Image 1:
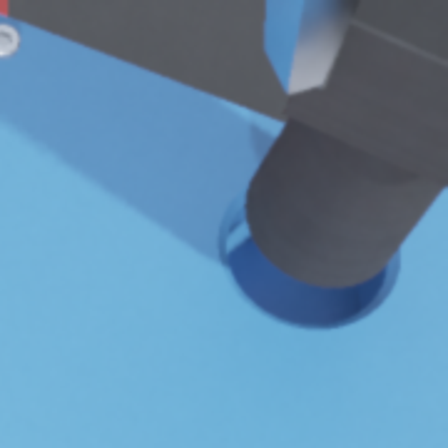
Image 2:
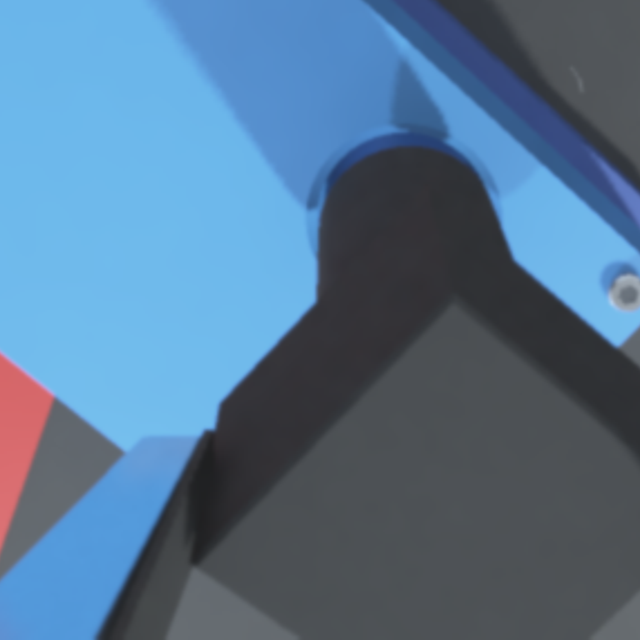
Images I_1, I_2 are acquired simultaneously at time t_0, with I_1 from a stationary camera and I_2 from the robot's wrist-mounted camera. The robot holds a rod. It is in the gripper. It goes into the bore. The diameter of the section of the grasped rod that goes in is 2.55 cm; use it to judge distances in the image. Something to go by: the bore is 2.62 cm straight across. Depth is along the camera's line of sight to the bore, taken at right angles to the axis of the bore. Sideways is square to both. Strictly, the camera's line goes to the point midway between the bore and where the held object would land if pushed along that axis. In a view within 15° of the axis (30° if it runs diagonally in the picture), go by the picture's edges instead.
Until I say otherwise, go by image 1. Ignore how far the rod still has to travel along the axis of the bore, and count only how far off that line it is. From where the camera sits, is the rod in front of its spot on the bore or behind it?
behind
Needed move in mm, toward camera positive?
1.3 mm
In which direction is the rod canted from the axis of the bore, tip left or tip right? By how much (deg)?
5° left
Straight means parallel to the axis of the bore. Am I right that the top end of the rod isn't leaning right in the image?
No
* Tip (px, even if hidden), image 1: [318, 221]
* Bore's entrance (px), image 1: [309, 248]
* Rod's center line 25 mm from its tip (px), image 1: [371, 144]
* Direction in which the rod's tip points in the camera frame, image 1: [-0.10, 0.34, 0.93]
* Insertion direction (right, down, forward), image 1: [-0.01, 0.37, 0.93]
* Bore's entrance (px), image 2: [404, 220]
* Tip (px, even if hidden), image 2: [407, 225]
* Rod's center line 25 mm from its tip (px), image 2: [420, 301]
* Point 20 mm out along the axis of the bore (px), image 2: [401, 267]
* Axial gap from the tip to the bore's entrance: 6.5 mm
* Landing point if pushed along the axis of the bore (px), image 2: [407, 212]
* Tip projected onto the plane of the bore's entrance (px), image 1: [309, 241]
